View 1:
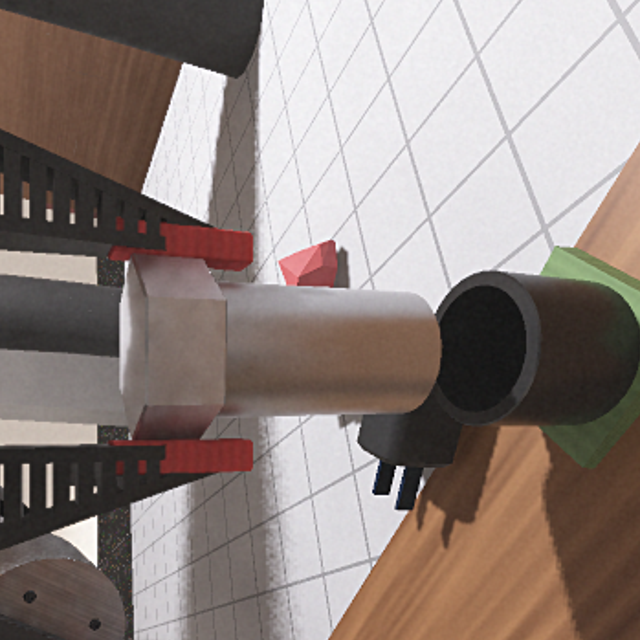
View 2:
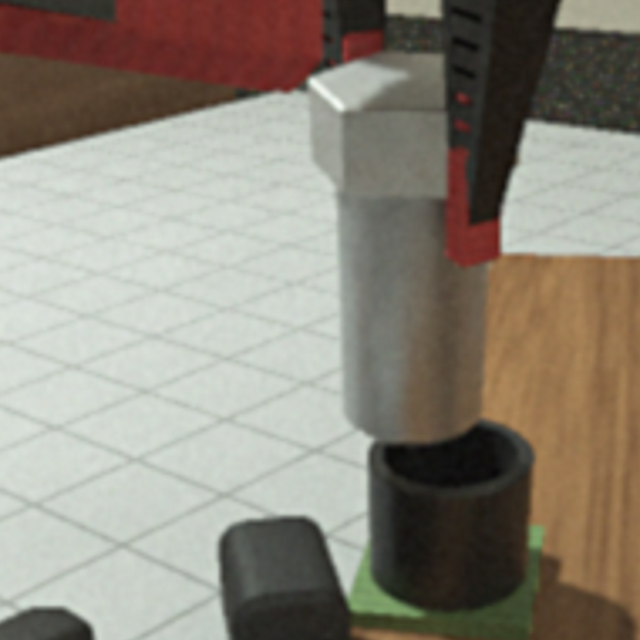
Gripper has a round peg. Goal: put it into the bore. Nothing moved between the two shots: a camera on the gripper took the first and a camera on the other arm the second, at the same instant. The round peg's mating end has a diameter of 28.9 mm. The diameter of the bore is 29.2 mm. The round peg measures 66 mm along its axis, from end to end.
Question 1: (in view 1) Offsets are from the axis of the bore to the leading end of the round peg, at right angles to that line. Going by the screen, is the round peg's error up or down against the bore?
The error is down on the screen.

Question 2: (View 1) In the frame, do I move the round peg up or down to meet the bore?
up

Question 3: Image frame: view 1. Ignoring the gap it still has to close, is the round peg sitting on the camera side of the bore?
No
